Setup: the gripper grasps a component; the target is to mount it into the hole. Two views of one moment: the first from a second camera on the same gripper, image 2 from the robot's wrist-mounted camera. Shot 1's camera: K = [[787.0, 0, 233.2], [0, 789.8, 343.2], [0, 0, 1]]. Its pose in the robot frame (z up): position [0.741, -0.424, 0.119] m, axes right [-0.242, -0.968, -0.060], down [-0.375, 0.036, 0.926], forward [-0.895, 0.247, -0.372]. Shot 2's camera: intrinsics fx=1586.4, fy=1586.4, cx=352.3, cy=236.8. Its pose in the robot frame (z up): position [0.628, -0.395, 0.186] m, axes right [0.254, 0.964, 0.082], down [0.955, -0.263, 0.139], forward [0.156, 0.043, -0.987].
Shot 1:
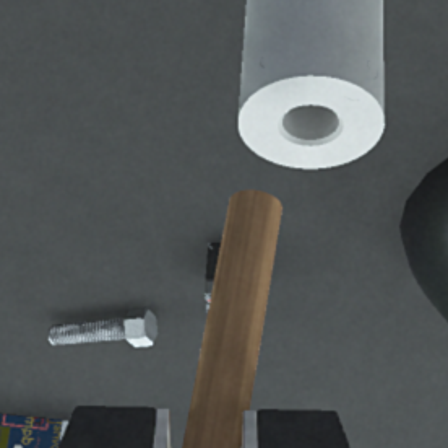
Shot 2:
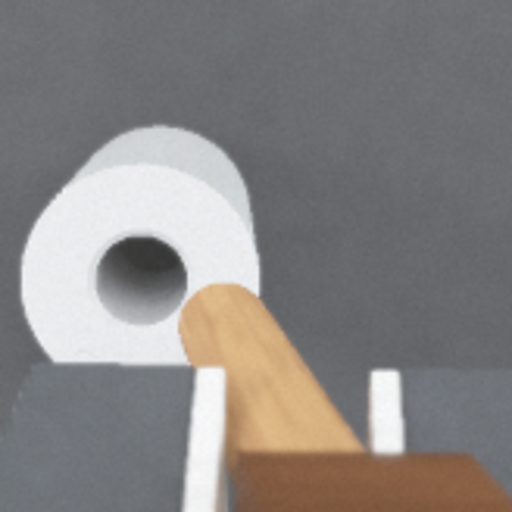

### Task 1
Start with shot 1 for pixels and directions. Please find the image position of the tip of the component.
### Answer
[255, 205]
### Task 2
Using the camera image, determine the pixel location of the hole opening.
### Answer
[310, 126]
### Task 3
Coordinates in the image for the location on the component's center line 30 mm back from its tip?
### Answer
[218, 414]
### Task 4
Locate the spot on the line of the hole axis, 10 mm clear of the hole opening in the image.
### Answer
[308, 185]
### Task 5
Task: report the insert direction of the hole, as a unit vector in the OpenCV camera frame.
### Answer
[0.06, -0.93, 0.37]
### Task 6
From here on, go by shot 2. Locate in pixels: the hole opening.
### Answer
[141, 282]
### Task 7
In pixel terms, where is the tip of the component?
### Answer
[223, 326]
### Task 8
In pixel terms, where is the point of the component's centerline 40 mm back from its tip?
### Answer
[297, 468]
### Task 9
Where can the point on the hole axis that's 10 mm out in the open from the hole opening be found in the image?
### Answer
[135, 302]
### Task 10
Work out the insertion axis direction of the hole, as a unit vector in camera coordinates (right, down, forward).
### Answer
[-0.08, -0.14, 0.99]
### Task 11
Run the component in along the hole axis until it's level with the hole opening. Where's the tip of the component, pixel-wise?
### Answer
[223, 294]
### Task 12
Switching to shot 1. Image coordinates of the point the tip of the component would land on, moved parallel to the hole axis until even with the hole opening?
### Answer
[260, 117]
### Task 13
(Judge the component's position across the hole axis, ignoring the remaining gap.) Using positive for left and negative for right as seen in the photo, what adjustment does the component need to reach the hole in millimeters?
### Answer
-7.2 mm
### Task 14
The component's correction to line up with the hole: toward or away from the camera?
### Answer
Away
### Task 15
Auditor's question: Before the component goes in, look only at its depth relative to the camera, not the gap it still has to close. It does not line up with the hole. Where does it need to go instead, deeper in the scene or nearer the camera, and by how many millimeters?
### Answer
Deeper in the scene, 1.6 mm
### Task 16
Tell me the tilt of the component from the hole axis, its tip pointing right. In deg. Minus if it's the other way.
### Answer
6
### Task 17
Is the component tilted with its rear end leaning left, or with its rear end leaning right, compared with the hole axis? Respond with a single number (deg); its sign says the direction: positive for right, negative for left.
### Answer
-6
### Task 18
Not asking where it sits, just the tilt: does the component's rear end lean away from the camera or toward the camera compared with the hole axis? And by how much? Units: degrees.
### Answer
toward, 1 deg
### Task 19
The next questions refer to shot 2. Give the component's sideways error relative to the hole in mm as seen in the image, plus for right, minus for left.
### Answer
+7.2 mm
